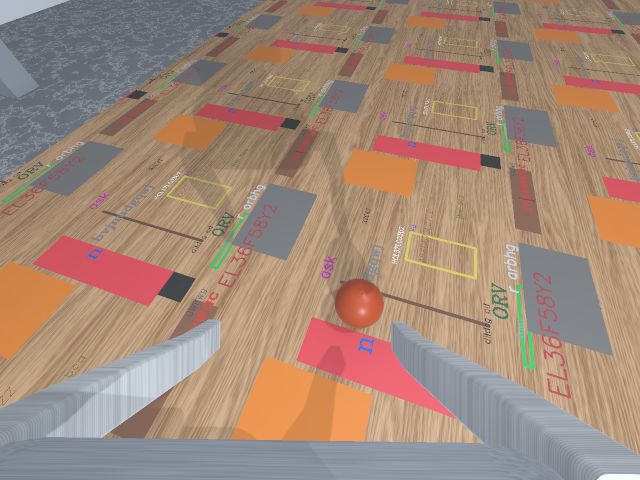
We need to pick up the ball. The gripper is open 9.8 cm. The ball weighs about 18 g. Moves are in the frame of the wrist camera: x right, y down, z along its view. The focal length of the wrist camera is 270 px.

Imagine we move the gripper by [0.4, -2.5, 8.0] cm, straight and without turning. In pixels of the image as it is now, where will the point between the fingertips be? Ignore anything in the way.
[315, 273]

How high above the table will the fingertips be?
1.6 cm

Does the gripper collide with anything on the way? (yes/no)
yes
